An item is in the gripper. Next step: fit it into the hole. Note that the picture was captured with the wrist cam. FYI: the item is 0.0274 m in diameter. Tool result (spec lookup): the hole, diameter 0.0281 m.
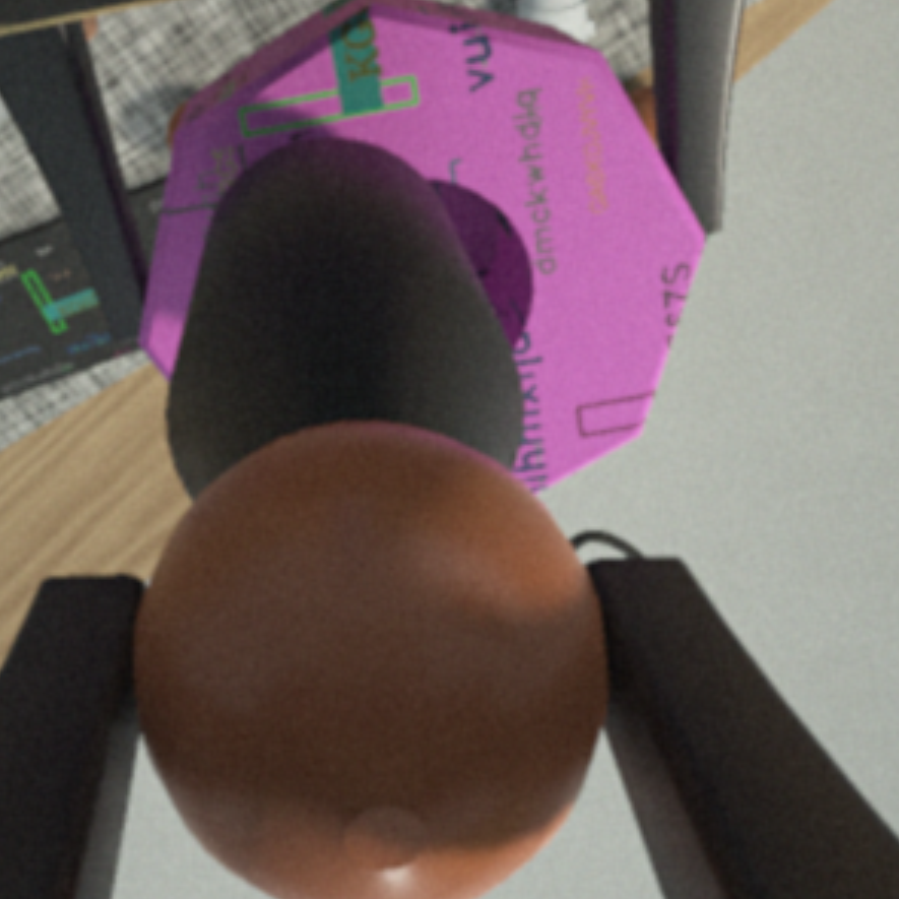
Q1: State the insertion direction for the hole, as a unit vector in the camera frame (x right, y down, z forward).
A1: [-0.02, -0.33, 0.94]

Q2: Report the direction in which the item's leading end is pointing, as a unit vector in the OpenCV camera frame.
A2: [-0.01, -0.32, 0.95]

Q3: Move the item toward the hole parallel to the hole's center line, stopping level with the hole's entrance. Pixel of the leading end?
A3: (327, 244)

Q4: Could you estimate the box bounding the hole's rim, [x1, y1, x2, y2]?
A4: [292, 177, 534, 404]

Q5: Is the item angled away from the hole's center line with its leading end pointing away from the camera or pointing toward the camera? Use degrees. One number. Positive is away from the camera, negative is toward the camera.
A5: 1

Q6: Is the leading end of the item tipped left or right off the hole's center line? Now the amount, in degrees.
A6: 0°

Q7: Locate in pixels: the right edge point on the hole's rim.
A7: (532, 268)

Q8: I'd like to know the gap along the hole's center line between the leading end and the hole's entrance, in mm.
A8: 5 mm

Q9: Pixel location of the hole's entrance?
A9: (413, 294)

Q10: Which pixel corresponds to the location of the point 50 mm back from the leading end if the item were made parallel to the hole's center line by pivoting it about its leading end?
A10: (357, 491)

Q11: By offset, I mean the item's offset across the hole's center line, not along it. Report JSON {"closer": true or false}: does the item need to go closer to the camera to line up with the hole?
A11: {"closer": false}

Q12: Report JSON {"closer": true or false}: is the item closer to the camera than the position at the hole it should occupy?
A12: {"closer": true}
